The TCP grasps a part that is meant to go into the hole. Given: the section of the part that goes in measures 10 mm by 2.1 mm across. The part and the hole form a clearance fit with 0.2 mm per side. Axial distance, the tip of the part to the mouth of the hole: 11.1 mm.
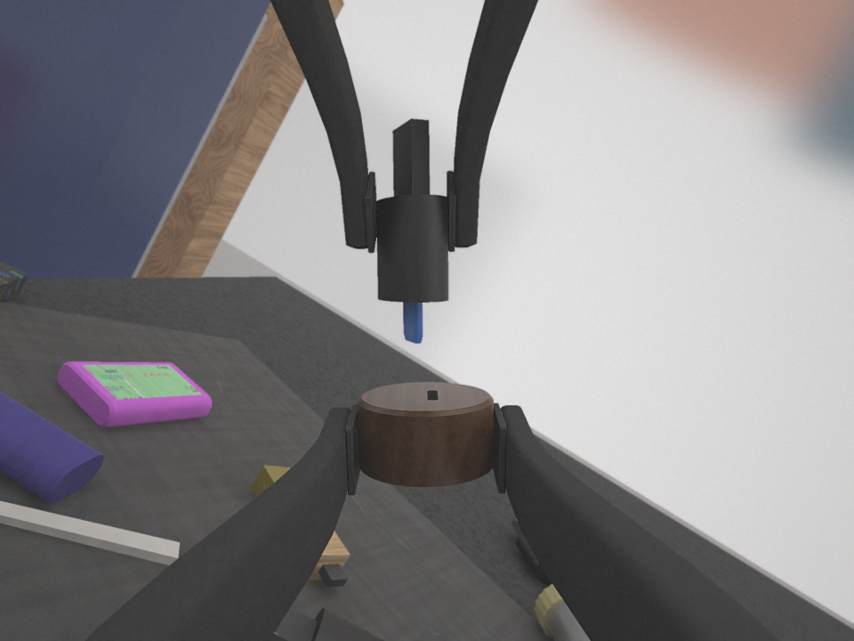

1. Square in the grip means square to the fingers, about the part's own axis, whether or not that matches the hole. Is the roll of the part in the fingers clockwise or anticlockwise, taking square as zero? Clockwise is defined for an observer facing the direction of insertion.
anticlockwise

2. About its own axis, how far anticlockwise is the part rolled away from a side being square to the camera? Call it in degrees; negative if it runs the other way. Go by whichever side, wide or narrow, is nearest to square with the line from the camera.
+21

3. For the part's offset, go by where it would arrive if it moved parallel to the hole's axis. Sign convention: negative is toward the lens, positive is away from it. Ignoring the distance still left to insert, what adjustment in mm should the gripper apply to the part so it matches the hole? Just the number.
-11.8

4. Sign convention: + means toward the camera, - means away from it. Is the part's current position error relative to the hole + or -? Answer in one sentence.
The error is -.

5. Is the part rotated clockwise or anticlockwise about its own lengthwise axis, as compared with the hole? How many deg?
anticlockwise, 22 degrees

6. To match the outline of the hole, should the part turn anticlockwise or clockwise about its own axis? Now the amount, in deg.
clockwise, 22 degrees

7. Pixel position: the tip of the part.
[413, 341]

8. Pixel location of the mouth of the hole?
[432, 395]

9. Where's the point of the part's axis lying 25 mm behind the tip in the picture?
[411, 242]

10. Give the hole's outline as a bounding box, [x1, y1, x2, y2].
[427, 390, 438, 400]

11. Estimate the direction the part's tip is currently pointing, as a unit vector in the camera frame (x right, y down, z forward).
[0.01, 1.00, 0.07]

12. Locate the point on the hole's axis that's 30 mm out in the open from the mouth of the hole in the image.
[431, 266]

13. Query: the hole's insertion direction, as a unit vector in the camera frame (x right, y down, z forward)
[0.01, 1.00, 0.07]

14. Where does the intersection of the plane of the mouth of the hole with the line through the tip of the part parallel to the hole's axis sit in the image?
[413, 384]
